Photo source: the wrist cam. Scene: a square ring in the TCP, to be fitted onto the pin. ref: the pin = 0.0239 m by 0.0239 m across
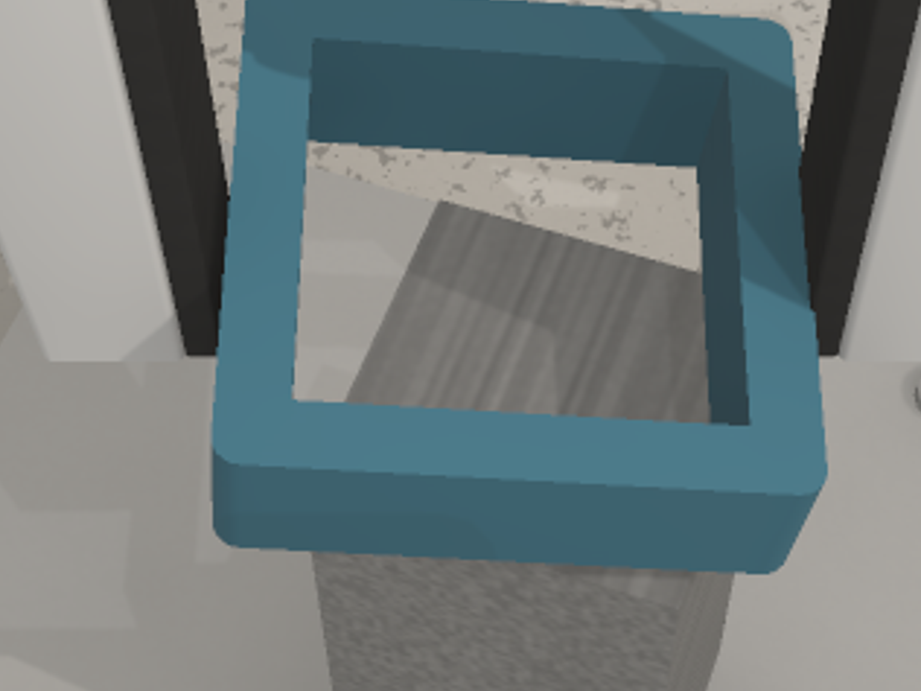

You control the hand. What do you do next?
Swing the square ring's rear end 6° left and 2° to the far side, pivoting on its leading end. Twist it 20° clockwise, as seen from its rear end. Move the square ring 3 mm right and 2 mm to the near side. Then push it straight on.
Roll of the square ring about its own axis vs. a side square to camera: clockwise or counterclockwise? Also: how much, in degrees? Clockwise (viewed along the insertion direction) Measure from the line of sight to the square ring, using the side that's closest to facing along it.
9° counterclockwise
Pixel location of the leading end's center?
x=503, y=319
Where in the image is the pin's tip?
x=551, y=392
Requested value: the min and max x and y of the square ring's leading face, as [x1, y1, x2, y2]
[210, 85, 788, 578]
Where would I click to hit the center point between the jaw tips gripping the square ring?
x=511, y=289
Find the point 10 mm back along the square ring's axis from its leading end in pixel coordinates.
x=522, y=224
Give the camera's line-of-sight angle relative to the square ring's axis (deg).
34
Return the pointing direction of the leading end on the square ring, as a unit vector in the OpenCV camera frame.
[-0.11, 0.49, 0.87]
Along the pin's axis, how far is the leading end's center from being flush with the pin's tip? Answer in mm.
4 mm
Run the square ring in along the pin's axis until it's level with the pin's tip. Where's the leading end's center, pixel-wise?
x=503, y=360
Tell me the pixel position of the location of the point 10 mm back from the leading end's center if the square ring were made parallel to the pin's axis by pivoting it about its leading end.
x=503, y=218
